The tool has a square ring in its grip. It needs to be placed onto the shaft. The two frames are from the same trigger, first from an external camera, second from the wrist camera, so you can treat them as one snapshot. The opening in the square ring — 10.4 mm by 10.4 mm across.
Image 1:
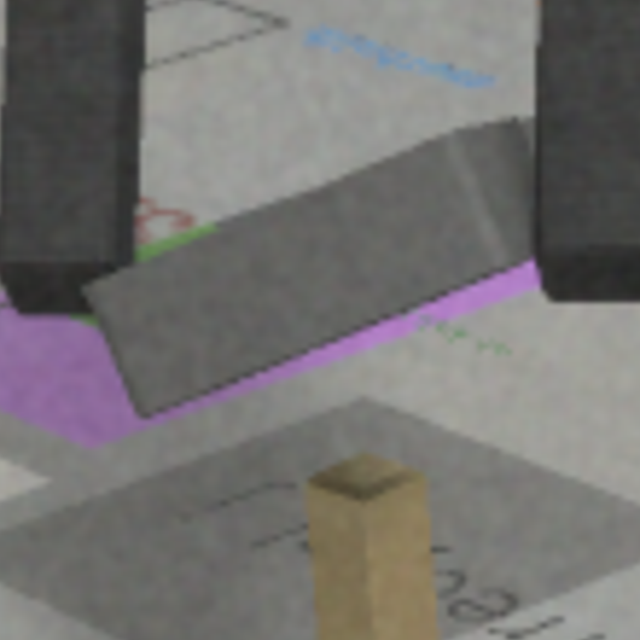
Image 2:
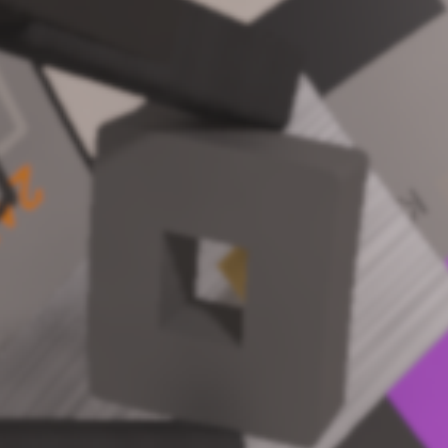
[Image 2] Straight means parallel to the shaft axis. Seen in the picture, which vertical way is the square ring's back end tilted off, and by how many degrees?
Down, 17°
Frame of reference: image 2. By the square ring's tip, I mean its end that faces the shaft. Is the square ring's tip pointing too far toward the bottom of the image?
No
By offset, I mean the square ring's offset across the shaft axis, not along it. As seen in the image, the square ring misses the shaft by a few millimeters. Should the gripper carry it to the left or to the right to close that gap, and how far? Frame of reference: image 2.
To the right, 0.8 mm
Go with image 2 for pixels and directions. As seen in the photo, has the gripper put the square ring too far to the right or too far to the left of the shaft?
It has put it too far to the left.
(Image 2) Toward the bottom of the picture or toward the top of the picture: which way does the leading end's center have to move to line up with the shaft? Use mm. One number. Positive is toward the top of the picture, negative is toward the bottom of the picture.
-0.6
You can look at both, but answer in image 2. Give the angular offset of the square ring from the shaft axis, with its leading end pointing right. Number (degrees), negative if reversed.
20
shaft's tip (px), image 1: (364, 469)
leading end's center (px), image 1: (360, 331)
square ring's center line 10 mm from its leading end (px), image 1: (308, 203)
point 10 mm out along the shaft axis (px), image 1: (353, 343)
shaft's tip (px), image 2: (249, 267)
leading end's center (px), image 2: (238, 259)
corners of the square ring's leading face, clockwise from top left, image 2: (141, 100), (372, 150), (345, 411), (127, 361)
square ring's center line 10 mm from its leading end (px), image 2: (202, 289)
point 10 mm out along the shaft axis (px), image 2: (245, 265)
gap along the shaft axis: 10.6 mm
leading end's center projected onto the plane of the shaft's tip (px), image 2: (243, 262)
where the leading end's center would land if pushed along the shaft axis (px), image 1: (371, 465)
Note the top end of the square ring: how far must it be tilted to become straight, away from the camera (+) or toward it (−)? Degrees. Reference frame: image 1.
-21°
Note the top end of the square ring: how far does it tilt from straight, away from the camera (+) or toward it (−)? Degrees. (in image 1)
21°
